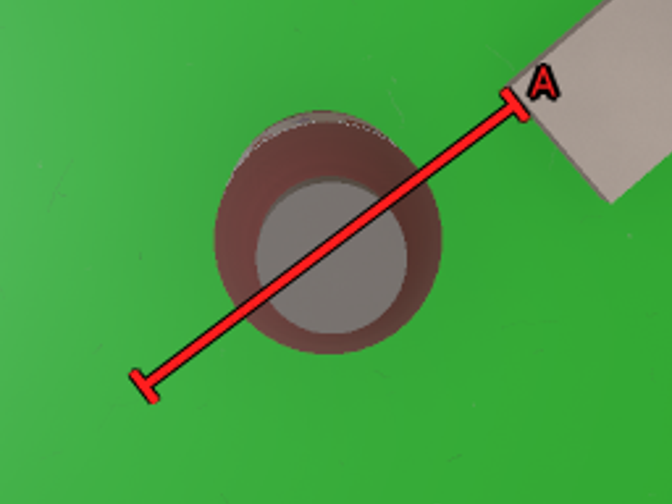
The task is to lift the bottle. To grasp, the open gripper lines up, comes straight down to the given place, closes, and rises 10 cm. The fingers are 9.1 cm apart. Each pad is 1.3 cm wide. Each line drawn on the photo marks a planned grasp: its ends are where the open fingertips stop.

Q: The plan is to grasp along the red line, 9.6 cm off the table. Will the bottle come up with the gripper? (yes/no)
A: yes
